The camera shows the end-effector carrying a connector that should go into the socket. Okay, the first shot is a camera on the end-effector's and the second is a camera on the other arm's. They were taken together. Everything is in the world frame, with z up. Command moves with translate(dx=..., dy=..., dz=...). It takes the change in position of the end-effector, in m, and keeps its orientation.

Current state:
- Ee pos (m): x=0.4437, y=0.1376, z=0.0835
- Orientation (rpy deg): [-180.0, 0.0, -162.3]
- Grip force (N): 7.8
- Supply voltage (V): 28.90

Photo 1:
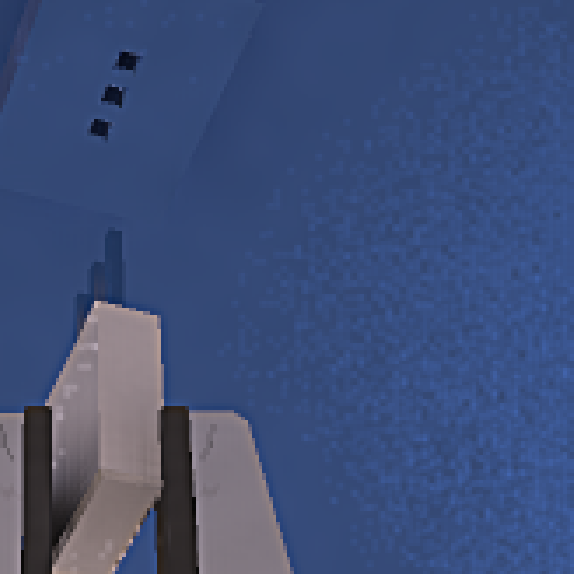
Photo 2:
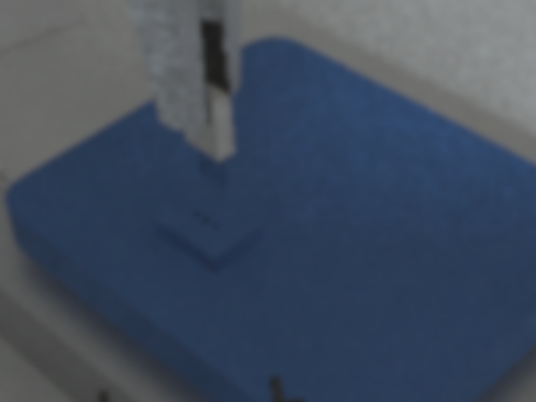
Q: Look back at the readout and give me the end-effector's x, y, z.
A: x=0.4437, y=0.1376, z=0.0835
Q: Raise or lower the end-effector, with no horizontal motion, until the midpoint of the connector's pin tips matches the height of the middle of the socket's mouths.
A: translate(dx=0.0000, dy=0.0000, dz=-0.0114)
